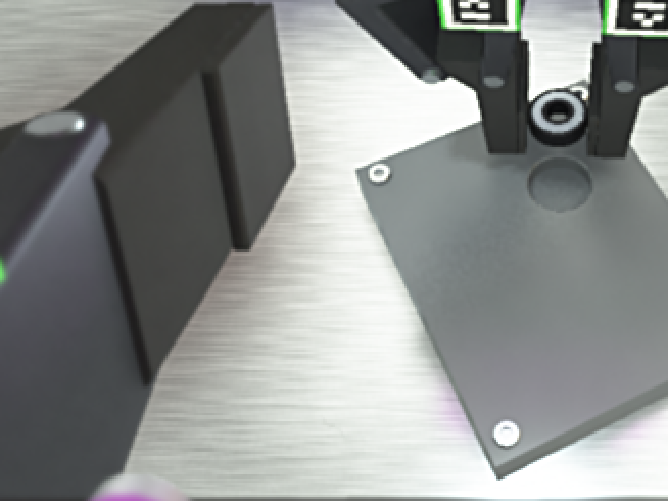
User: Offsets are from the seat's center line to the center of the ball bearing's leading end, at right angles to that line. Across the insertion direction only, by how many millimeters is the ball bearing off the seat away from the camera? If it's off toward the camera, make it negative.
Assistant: +16.6 mm
